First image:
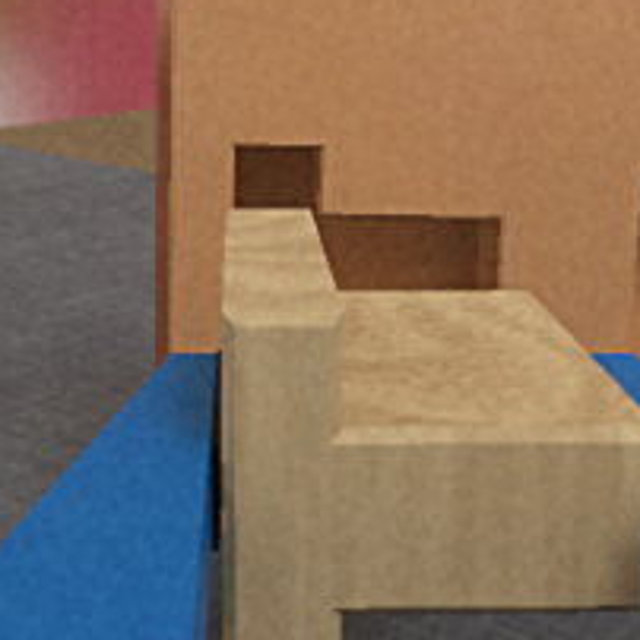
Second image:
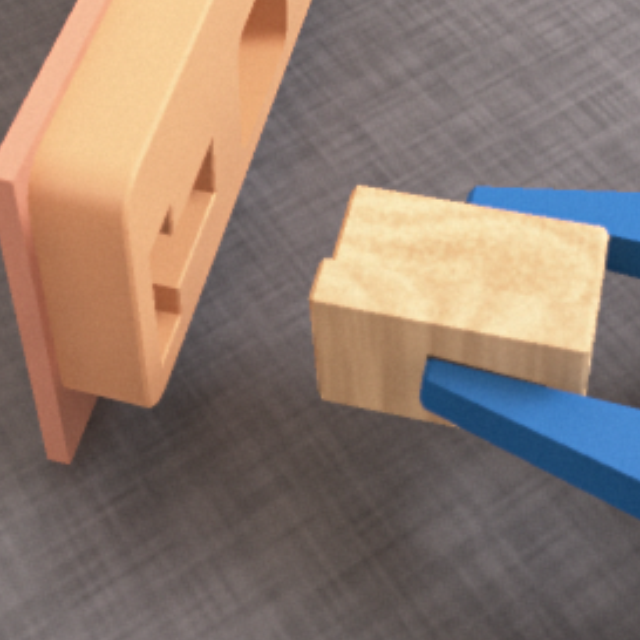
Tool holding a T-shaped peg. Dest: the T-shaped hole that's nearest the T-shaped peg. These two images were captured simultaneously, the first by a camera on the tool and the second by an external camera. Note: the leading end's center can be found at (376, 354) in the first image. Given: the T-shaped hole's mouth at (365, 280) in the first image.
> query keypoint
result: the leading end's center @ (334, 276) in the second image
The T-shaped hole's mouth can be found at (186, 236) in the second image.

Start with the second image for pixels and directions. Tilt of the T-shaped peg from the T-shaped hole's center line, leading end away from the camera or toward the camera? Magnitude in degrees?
2.3° away
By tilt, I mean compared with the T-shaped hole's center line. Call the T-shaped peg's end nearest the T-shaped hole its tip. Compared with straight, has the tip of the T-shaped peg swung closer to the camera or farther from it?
farther
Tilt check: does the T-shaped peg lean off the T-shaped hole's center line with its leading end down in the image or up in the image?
down
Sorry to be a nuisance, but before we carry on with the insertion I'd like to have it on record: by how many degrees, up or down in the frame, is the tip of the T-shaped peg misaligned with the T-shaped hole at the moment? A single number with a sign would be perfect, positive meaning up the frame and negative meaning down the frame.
-2.1°
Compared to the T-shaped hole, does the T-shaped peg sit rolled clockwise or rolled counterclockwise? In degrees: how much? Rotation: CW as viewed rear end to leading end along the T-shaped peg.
1.1° counterclockwise
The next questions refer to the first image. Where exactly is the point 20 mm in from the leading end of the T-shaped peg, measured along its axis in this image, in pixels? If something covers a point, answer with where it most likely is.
(397, 410)
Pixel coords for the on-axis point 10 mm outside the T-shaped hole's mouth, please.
(371, 301)
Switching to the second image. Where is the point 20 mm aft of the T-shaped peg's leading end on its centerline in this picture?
(439, 296)
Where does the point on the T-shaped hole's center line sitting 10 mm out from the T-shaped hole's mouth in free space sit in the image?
(236, 248)
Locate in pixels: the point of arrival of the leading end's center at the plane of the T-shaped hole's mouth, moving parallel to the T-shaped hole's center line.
(184, 243)
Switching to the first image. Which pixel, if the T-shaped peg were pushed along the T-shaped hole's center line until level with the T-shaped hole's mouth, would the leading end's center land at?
(355, 283)
